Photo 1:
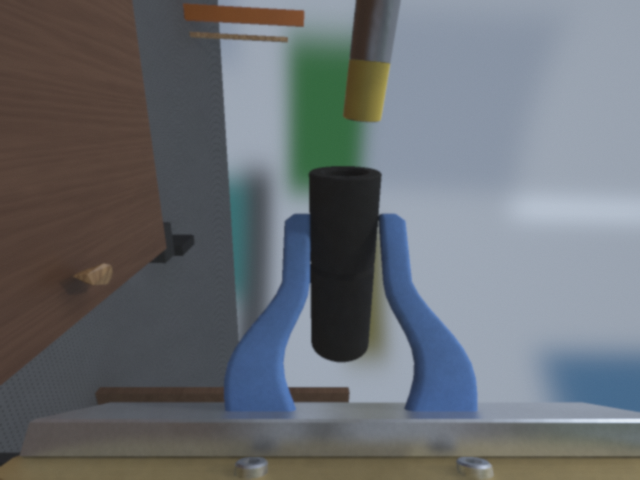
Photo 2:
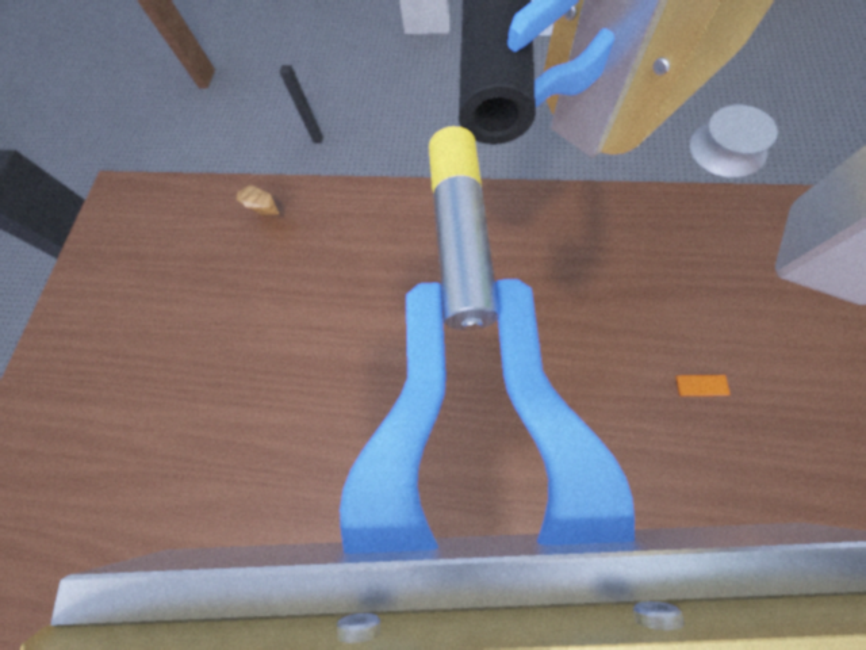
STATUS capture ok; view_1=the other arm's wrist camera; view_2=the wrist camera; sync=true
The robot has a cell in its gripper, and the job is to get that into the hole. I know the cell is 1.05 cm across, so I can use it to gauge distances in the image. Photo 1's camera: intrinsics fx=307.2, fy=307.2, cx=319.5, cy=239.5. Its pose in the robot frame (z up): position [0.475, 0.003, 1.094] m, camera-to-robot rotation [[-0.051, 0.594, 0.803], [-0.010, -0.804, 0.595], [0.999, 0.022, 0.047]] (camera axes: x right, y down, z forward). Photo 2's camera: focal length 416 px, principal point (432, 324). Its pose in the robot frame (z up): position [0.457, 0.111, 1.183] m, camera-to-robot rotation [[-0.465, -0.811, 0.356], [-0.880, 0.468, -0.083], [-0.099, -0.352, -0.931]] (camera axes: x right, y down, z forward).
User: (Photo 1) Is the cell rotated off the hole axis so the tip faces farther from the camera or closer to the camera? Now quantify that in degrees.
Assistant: farther, 6°
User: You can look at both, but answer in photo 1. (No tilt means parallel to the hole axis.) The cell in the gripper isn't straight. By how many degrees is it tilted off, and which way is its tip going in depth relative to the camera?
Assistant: 6°, tip away from the camera
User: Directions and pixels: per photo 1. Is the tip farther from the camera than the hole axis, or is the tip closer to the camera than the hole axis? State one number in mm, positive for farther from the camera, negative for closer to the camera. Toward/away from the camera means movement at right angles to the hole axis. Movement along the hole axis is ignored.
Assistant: 11.0
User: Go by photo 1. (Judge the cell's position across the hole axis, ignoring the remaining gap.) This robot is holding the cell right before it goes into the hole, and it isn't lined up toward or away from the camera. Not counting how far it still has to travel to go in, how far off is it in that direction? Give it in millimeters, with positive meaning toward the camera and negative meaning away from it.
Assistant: -11.0 mm
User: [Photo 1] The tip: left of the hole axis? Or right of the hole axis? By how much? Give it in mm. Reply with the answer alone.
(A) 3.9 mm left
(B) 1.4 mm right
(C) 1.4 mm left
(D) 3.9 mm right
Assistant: D
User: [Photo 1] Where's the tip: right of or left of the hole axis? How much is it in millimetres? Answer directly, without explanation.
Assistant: right, 3.9 mm
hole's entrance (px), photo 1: (345, 171)
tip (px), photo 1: (361, 119)
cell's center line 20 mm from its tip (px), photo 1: (373, 32)
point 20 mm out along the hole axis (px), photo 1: (347, 85)
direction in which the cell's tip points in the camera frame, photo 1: [-0.08, 0.87, 0.49]
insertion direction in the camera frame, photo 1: [0.00, 0.92, 0.39]
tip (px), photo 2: (452, 144)
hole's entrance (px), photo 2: (496, 118)
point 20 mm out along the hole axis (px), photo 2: (496, 186)
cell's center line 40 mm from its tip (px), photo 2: (469, 301)
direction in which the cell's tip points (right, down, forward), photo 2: [-0.07, -0.92, 0.39]
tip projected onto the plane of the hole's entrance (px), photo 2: (453, 102)
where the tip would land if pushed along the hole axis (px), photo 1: (359, 165)
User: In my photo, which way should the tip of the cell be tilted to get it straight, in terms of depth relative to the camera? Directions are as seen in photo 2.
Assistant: Toward the camera
